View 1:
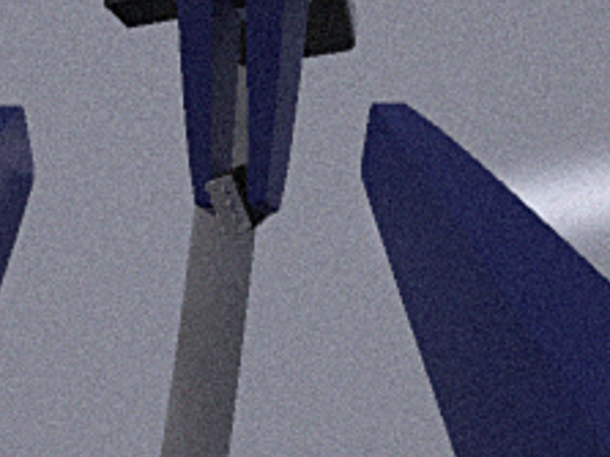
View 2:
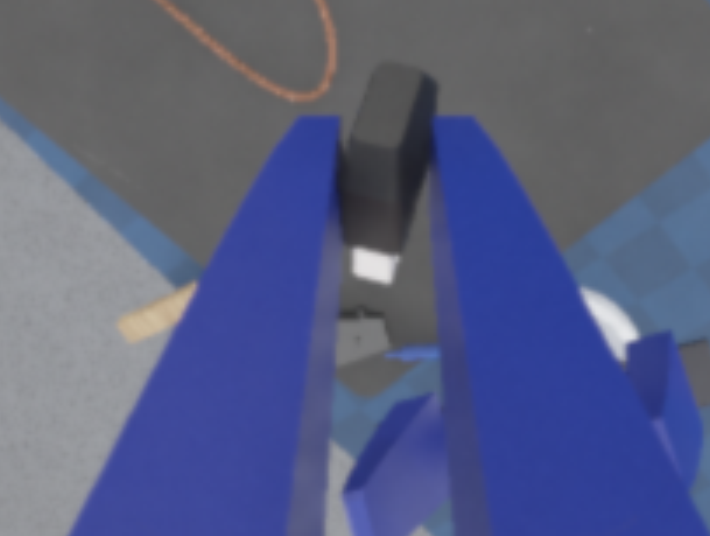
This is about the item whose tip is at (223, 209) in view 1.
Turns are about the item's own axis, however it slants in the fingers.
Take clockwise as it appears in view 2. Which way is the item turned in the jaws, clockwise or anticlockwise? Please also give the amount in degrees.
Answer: 16° clockwise
